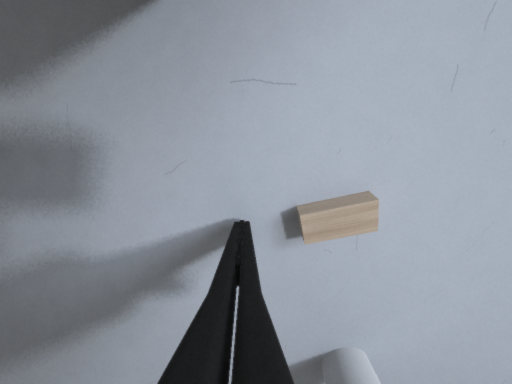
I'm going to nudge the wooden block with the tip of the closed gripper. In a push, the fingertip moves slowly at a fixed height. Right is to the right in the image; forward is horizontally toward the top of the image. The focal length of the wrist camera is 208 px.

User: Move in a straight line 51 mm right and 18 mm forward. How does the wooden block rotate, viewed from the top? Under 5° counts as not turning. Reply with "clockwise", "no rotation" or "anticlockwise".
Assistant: clockwise
